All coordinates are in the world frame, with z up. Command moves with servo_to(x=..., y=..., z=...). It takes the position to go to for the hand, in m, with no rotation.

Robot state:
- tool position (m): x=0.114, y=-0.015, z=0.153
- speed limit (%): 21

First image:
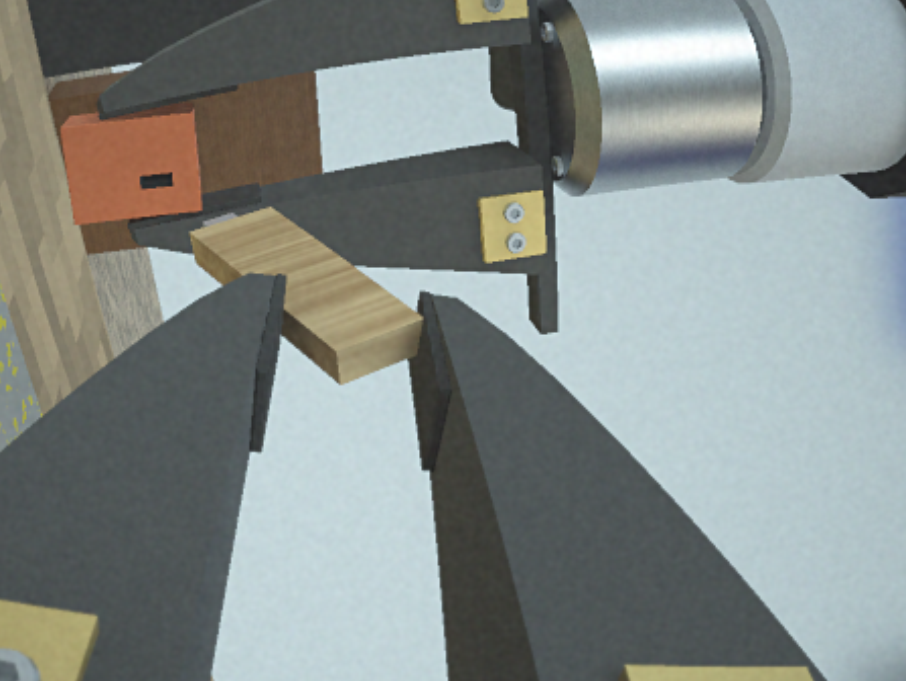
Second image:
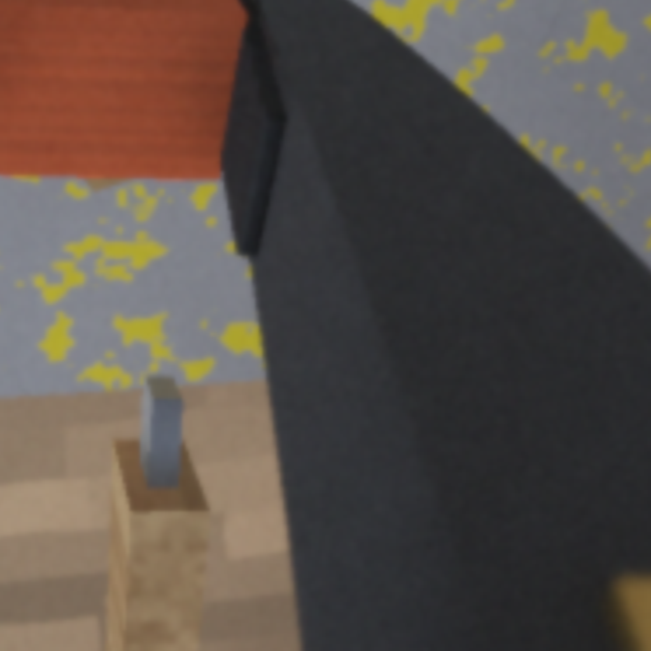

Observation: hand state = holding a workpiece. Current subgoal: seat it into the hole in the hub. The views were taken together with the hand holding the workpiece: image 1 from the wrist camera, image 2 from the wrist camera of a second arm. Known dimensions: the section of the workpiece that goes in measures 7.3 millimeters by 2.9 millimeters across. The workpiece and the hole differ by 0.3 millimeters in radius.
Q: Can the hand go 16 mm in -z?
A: servo_to(x=0.114, y=-0.015, z=0.137)
